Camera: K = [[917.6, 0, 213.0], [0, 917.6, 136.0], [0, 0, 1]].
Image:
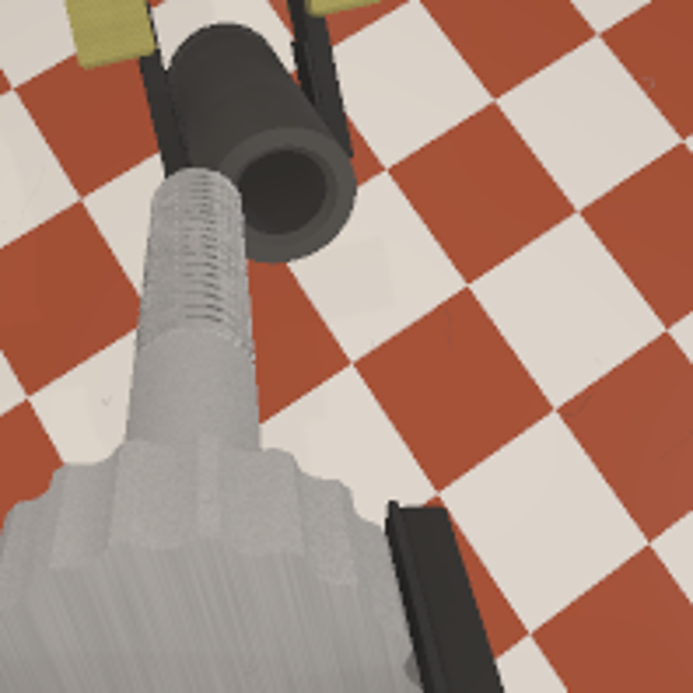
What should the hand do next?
Tilt the gripped bolt's rear end 8° to the right and 4° further from the camera, pivoting on its tip. Move the gripped bolt 14.6 mm to the right and 5.4 mm further from the camera. Then push it straight in.
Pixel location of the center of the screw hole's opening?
[283, 197]
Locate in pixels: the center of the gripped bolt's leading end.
[196, 207]
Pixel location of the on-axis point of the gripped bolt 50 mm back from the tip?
[193, 393]
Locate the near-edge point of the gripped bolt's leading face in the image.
[181, 171]
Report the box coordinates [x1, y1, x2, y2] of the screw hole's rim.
[236, 154, 329, 238]
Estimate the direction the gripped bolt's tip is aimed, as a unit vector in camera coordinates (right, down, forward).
[-0.01, -0.39, 0.92]
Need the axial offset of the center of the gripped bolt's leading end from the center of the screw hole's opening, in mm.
1.2 mm
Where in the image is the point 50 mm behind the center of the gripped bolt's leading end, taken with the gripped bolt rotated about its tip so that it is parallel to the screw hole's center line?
[254, 396]
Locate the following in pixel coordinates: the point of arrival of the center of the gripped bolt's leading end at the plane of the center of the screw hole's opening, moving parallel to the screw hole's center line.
[195, 203]
